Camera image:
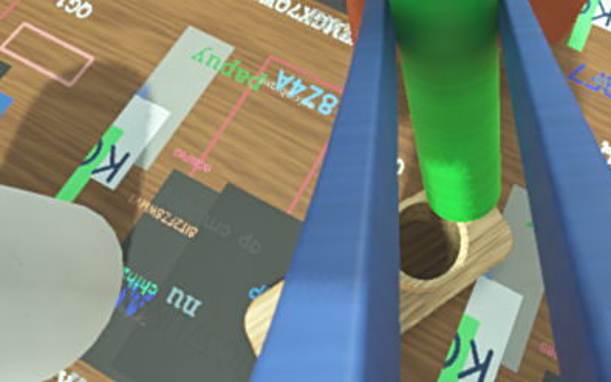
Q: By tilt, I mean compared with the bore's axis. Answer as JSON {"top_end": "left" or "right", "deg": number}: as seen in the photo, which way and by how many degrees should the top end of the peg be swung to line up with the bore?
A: {"top_end": "right", "deg": 9.0}
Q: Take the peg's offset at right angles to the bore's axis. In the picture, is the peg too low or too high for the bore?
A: It's too high in the picture.
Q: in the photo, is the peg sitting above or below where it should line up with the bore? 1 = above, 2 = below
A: 1
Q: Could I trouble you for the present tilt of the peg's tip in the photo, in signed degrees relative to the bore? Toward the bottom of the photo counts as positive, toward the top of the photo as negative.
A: +20.0°
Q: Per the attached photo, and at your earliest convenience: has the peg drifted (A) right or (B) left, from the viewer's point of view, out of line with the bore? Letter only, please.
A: A
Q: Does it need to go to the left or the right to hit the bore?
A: left
